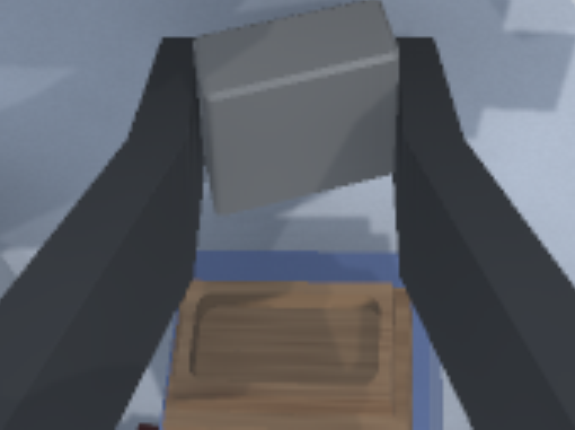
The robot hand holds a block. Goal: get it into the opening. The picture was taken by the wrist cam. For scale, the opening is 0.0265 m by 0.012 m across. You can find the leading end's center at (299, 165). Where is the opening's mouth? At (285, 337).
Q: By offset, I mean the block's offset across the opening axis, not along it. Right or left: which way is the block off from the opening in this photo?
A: It's off to the right.
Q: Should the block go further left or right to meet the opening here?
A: left
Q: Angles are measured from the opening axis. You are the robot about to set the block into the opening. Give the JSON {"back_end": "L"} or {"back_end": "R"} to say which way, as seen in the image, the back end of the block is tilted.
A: {"back_end": "R"}
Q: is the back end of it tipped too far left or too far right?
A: right
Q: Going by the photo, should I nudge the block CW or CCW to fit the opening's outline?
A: Nudge it 18° CW.
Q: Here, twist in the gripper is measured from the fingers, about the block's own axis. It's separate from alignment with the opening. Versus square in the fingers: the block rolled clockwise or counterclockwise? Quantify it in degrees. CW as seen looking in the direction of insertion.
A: 14° counterclockwise
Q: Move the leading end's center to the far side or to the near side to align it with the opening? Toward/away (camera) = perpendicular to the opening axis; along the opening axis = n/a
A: near side
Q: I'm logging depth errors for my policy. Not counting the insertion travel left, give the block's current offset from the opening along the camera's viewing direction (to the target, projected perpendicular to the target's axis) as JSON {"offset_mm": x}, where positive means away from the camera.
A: {"offset_mm": 6.3}
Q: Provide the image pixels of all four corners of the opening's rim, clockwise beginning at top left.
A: (197, 291), (380, 295), (378, 385), (186, 380)
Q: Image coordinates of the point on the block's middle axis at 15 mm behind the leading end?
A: (297, 95)
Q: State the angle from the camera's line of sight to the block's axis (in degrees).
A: 32
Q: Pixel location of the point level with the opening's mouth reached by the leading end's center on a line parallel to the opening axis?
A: (321, 280)
